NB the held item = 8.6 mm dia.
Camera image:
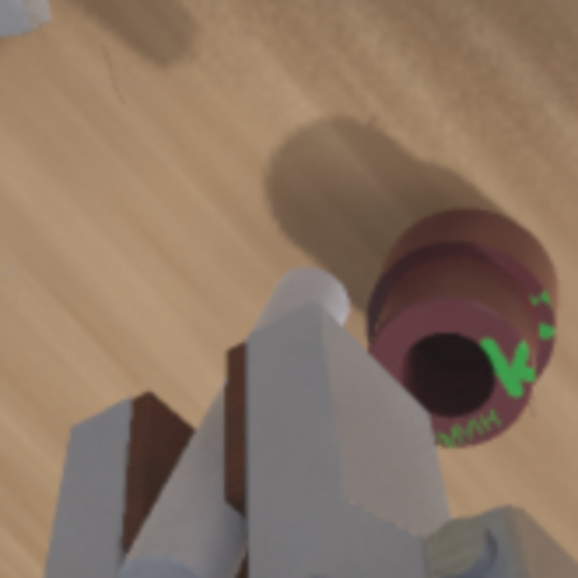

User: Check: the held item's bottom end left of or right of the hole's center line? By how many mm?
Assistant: left, 18 mm
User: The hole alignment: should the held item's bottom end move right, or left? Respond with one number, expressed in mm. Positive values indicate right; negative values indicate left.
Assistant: 18
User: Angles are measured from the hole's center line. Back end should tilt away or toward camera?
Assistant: toward
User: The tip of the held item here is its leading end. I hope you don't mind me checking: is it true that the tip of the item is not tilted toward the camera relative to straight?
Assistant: No
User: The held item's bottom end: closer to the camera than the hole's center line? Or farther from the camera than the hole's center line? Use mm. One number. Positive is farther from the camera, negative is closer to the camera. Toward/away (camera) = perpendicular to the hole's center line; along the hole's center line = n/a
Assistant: -9
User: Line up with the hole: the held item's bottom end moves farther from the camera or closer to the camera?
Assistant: farther
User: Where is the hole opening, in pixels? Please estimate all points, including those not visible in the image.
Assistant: x=448, y=375
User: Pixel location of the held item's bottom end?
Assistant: x=310, y=302
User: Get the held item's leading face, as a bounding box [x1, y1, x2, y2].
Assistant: [272, 267, 348, 337]
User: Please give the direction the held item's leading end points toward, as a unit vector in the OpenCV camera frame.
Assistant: [0.24, -0.44, 0.87]
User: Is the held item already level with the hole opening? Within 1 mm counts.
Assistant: no
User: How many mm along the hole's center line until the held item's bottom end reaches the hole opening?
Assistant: 12 mm
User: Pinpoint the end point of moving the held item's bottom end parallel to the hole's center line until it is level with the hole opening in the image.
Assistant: x=329, y=263
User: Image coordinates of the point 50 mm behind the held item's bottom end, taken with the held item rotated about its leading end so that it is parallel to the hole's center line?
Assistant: x=195, y=539
